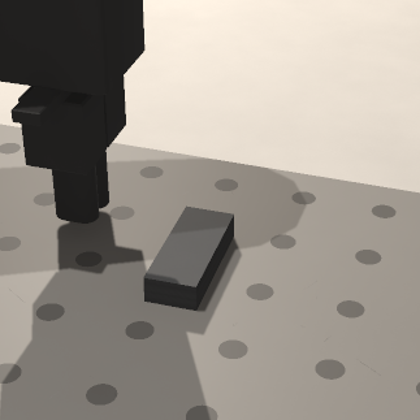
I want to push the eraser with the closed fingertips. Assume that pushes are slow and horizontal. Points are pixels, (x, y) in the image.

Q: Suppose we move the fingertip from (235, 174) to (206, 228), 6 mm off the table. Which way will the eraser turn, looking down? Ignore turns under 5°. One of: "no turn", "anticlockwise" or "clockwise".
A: no turn
